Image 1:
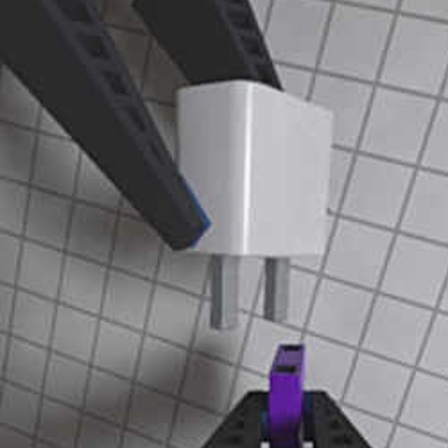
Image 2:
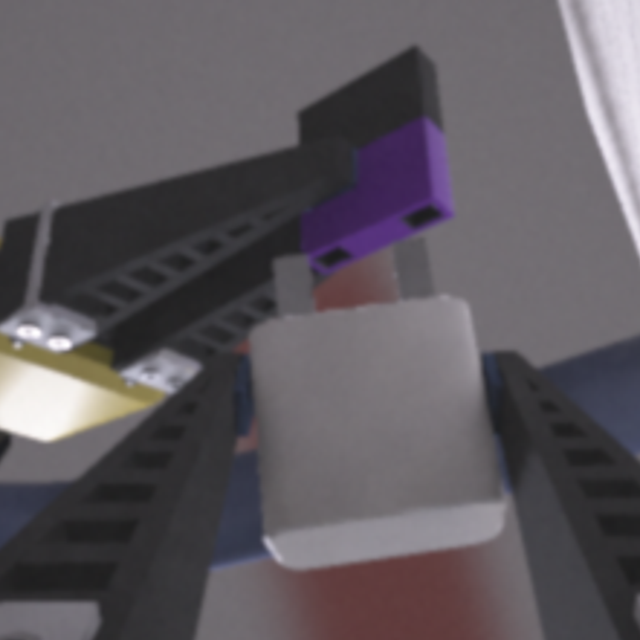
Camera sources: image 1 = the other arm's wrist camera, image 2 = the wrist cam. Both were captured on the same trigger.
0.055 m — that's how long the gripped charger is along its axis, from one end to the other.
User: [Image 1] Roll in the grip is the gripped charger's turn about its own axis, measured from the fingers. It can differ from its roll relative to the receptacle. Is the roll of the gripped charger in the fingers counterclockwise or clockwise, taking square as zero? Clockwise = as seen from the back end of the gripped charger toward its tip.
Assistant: counterclockwise
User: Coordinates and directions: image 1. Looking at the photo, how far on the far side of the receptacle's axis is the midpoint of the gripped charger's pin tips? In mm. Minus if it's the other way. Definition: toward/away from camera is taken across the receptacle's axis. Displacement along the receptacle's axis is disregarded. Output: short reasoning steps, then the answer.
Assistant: Image 1: tip at [251, 324], receptacle at [288, 357]
Image 2: tip at [349, 252], receptacle at [376, 238]
Let g be the gap along the axis, d the offset away from image 1's camera, and s the offset to the right in image 1
s ≈ -10.3 mm
In image 1 it looks 9.0 mm out along the axis: 0.97 g + 0.26 d + 0.01 s = 9.0
In image 2 it looks -5.1 mm across the axis (right is positive): 0.78 d + 0.63 s = -5.1
Solving: g = 8.9 mm, d = 1.8 mm
Answer: 1.8
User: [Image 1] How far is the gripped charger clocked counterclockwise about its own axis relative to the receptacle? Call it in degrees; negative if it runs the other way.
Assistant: -32
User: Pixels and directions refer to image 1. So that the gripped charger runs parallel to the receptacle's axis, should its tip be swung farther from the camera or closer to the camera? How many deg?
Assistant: farther, 3 degrees
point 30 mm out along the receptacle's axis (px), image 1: [289, 245]
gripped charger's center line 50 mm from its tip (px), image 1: [257, 124]
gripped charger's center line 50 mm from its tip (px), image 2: [385, 508]
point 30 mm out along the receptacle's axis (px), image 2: [386, 372]
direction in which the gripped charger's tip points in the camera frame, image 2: [-0.14, -0.89, 0.43]
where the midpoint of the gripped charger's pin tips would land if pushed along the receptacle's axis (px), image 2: [347, 212]
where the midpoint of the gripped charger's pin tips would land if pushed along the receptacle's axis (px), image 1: [251, 356]
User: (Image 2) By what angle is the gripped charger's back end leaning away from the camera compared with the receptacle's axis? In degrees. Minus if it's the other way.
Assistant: 0
